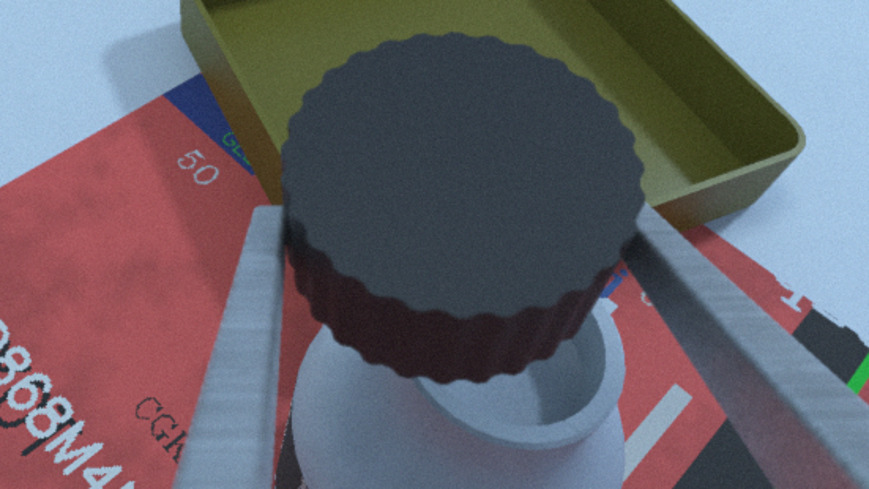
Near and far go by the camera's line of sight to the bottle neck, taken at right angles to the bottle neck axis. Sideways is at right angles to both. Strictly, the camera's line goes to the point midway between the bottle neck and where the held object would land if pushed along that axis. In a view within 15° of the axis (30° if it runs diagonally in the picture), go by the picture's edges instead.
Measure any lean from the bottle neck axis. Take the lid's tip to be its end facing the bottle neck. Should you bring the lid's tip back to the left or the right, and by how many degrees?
The left, 5°

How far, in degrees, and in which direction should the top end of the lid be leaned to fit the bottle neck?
5° to the right

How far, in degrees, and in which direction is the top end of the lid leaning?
5° to the left

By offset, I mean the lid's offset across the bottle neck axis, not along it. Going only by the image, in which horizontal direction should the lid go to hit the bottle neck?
Rightward

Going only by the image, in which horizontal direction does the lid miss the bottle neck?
Leftward

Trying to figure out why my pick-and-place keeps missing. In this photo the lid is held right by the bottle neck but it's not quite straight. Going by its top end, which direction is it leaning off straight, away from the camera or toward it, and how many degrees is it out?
Toward the camera, 6°

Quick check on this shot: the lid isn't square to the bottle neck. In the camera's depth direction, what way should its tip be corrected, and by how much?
Toward the camera, 6°
